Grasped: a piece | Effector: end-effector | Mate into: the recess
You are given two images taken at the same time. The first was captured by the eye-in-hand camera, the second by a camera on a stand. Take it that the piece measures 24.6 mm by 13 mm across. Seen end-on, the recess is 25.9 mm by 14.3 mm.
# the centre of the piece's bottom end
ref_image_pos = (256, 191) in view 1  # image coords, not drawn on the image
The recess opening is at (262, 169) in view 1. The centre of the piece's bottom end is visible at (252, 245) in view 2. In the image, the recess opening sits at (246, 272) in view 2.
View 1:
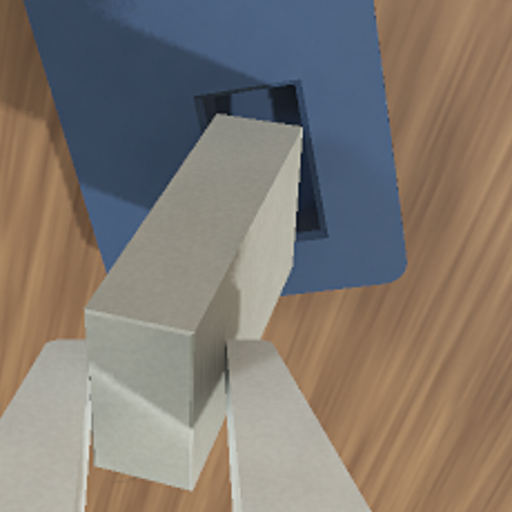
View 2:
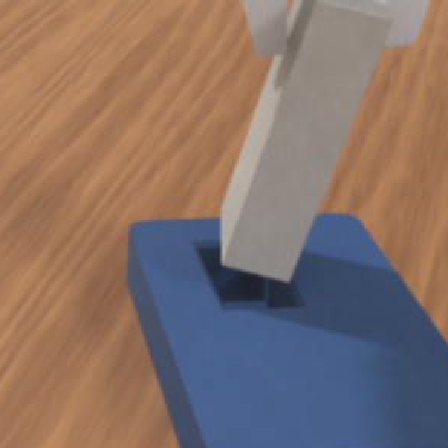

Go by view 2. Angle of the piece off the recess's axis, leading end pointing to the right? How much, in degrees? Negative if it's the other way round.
-12
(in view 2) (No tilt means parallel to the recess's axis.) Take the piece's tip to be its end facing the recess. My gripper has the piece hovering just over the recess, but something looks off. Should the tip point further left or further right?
Further right.
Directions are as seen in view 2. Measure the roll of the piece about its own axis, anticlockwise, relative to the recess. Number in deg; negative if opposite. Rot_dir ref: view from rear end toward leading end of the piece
-13
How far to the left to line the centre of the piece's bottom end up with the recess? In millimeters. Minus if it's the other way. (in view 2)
1
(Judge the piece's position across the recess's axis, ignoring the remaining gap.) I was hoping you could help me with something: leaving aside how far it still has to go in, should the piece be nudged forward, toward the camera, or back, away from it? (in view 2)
forward
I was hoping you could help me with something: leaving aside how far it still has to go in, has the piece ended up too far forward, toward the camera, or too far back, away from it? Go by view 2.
back
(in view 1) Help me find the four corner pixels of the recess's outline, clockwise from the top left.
(201, 101), (294, 86), (320, 233), (233, 244)
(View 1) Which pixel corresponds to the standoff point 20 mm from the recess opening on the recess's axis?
(256, 236)
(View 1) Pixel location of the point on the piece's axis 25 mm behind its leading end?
(206, 282)
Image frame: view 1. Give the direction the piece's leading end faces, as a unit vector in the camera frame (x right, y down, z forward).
[0.33, -0.54, 0.77]
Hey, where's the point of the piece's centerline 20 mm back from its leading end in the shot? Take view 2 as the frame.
(287, 152)
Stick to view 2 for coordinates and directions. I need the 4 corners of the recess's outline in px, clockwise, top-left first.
(197, 243), (265, 240), (300, 304), (225, 307)
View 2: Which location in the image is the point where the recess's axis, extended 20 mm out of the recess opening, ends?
(257, 179)
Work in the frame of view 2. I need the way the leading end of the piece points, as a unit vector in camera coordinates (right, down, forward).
[-0.22, 0.81, 0.55]
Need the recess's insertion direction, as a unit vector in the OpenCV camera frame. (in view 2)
[0.00, 0.83, 0.56]
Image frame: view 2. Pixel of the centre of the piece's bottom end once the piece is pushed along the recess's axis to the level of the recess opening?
(249, 270)
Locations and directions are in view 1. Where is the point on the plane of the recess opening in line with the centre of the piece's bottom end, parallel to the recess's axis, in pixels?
(258, 173)
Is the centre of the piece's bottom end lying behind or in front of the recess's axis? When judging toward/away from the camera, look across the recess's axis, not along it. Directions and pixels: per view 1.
behind
